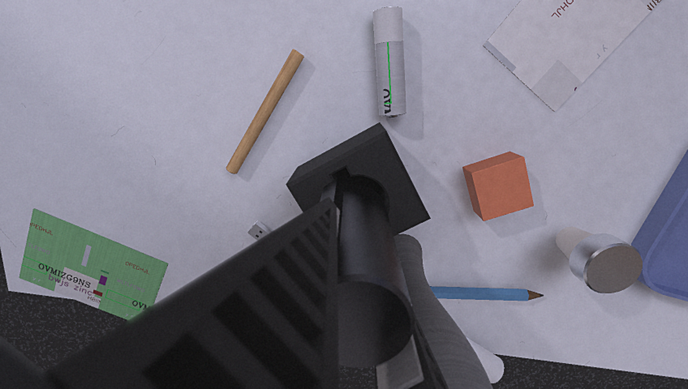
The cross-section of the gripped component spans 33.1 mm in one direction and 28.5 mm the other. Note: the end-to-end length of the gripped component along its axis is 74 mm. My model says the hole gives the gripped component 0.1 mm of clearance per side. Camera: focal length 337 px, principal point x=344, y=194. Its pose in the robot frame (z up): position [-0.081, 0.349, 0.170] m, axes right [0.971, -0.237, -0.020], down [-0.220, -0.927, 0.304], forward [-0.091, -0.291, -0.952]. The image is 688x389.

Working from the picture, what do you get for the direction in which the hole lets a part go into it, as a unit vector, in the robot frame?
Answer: [0.00, 0.00, -1.00]
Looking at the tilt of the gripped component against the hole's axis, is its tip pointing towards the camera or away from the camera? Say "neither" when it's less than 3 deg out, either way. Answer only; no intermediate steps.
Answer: neither
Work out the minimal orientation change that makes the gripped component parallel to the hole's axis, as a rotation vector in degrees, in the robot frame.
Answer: [-1, 0, 0]
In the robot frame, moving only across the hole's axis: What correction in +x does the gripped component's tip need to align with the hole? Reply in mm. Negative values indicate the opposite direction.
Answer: +1
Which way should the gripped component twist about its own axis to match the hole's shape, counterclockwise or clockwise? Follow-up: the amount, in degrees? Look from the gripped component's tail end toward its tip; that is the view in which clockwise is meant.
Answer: clockwise, 7 deg
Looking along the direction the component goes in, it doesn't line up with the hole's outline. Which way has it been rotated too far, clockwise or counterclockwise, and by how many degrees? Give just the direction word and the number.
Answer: counterclockwise 7
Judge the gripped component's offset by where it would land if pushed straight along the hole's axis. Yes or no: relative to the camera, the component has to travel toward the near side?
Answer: Yes
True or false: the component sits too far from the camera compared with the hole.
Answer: True
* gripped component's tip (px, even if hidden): x=355, y=213
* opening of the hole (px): x=357, y=205
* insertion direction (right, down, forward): [0.02, -0.30, 0.95]
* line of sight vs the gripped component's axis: 22 deg
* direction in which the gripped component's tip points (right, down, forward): [0.02, -0.32, 0.95]
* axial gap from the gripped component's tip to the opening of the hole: 8 mm
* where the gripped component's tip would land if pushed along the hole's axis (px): x=355, y=207
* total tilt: 1 deg
